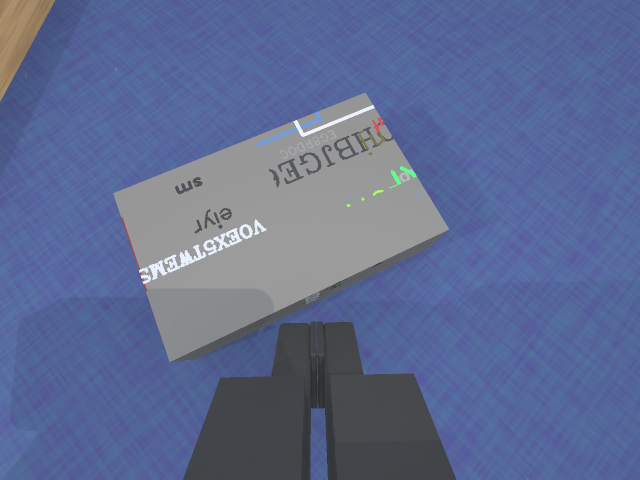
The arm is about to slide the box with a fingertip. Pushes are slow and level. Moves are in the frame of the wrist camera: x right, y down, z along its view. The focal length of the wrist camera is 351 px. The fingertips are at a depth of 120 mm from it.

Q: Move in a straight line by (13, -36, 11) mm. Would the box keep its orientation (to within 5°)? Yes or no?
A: No

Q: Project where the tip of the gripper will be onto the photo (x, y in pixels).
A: (352, 239)

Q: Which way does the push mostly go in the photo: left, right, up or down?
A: up

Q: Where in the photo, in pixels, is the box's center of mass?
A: (282, 223)
